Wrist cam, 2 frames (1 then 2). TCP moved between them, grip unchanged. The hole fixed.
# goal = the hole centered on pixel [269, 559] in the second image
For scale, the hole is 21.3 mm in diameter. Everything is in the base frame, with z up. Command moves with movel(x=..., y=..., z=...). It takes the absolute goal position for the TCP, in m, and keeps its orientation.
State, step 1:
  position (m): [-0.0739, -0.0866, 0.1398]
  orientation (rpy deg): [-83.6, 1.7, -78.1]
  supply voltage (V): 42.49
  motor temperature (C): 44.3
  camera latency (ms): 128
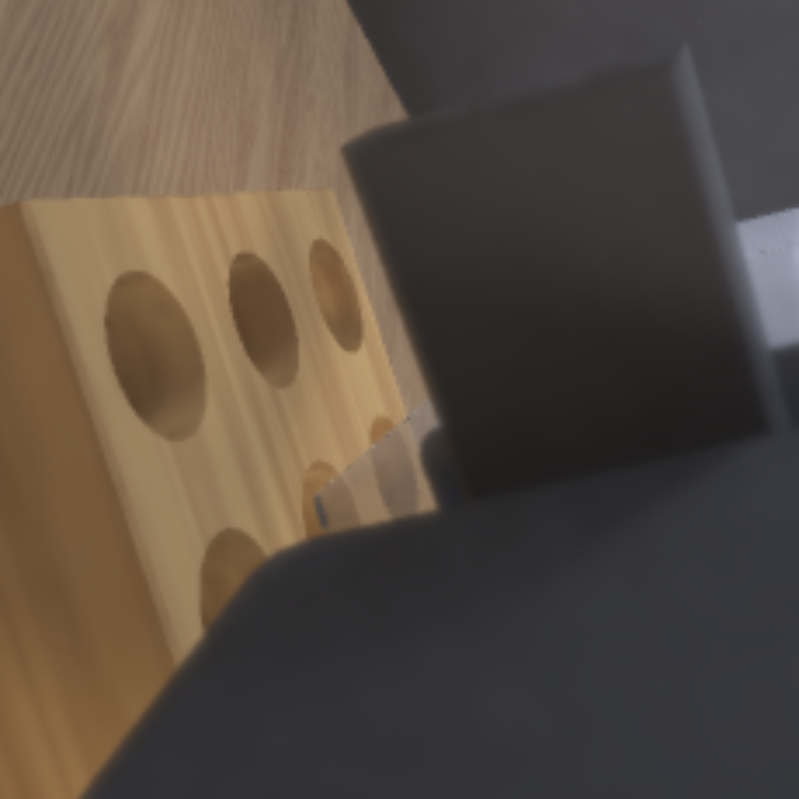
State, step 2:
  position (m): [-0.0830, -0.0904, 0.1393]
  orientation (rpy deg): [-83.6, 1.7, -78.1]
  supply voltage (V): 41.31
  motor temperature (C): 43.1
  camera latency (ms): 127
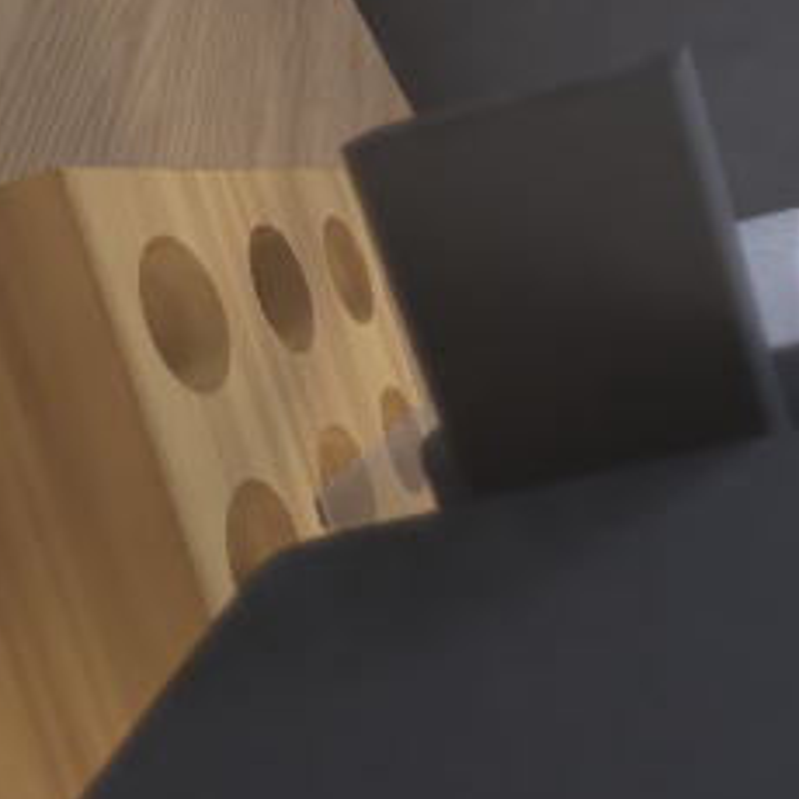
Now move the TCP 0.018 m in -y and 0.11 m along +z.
movel(x=-0.0830, y=-0.1084, z=0.2493)

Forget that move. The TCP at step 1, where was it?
[-0.0739, -0.0866, 0.1398]

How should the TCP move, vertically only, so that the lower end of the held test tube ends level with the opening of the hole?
movel(x=-0.0830, y=-0.0904, z=0.1313)

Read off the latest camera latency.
127 ms
